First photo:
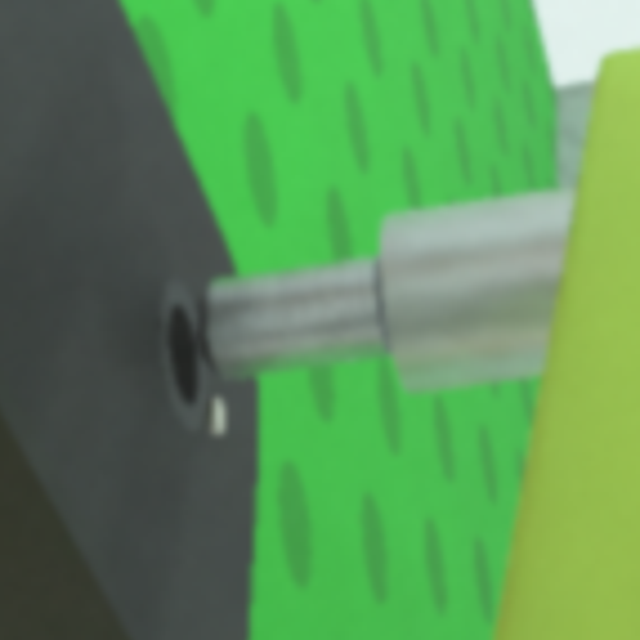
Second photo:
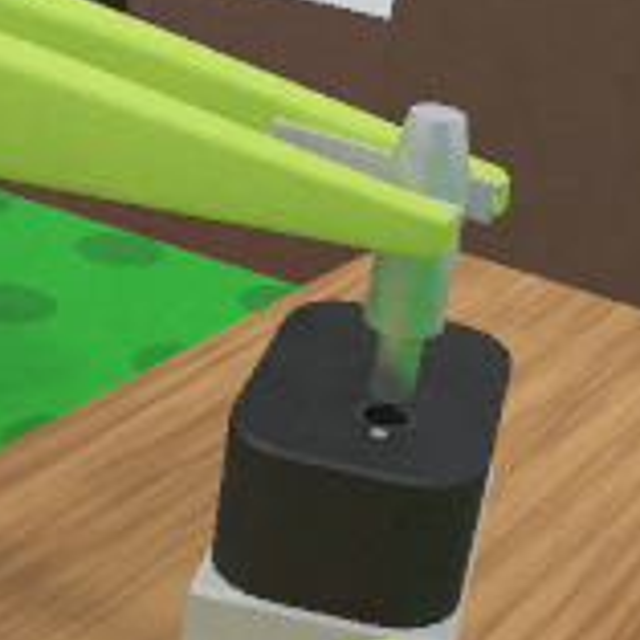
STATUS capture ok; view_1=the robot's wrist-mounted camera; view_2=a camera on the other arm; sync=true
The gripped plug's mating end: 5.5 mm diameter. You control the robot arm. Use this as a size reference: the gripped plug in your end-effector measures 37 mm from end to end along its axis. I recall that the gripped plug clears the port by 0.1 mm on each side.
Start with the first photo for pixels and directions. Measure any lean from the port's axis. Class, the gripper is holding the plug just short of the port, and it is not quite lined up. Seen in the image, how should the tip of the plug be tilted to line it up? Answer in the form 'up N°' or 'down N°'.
down 2°
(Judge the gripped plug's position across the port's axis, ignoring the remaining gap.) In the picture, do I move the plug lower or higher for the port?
Move it lower in the picture.
